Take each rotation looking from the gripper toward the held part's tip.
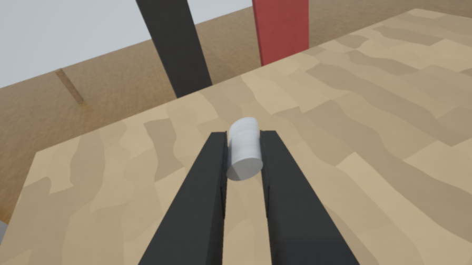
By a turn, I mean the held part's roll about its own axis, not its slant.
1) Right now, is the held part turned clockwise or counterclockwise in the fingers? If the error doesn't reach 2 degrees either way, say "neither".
Counterclockwise
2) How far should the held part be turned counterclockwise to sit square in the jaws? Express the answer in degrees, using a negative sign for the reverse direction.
-30
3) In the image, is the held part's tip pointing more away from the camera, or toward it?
Away
